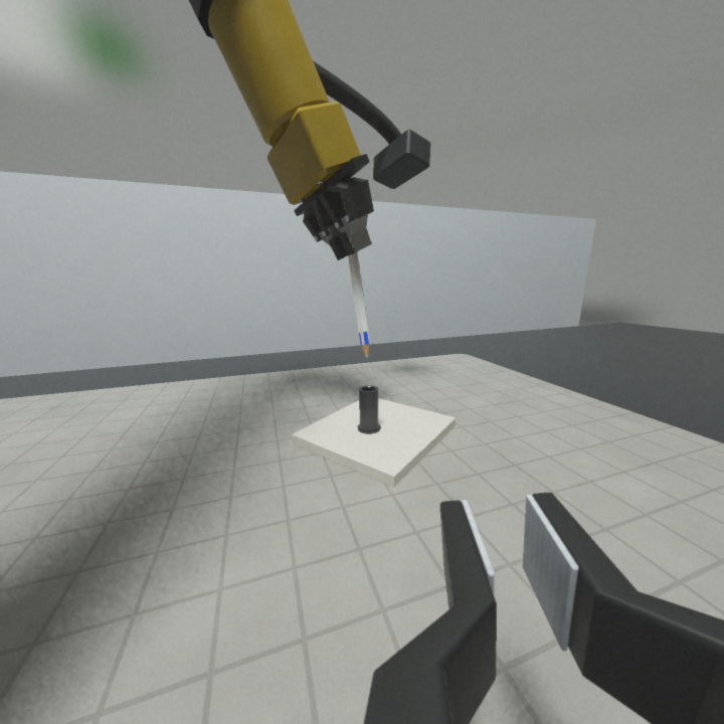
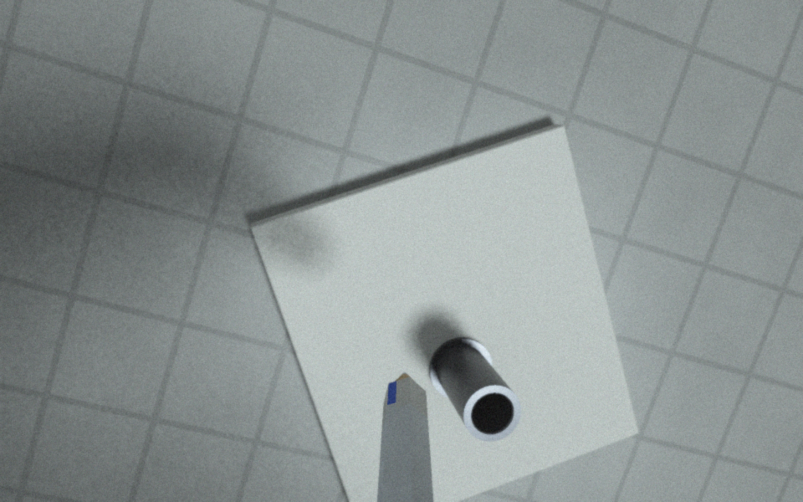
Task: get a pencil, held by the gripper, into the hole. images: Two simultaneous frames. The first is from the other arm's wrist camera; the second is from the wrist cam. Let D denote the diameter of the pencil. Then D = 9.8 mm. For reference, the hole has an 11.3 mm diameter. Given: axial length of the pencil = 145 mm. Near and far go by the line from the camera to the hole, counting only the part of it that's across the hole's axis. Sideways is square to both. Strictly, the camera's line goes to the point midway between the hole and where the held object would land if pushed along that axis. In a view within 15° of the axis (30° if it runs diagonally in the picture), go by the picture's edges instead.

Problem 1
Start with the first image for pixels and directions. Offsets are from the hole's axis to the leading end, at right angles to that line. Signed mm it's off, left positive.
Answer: 0.8 mm

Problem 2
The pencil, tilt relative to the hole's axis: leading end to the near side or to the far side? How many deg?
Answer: near side, 7 degrees

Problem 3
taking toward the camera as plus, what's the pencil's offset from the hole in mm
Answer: -33.5 mm

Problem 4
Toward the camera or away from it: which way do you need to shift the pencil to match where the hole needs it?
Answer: Toward

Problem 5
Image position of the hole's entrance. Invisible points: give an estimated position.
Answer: (368, 388)

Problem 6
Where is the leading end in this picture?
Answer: (367, 358)

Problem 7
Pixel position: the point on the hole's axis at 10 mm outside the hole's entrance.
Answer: (368, 377)

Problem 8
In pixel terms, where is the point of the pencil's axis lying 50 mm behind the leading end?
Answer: (359, 302)

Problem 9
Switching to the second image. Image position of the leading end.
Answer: (404, 374)

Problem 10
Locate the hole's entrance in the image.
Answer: (492, 413)

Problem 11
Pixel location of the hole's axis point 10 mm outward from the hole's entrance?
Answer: (503, 429)

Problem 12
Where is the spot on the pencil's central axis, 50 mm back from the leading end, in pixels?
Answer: (404, 487)

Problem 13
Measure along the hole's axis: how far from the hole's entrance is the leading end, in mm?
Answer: 17.4 mm

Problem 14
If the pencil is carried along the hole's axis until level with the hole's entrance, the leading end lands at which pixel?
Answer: (393, 350)

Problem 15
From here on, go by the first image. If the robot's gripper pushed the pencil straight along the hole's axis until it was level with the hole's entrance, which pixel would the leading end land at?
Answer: (367, 376)

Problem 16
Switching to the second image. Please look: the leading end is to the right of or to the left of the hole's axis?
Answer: left

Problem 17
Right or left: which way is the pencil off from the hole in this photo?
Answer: It's off to the left.
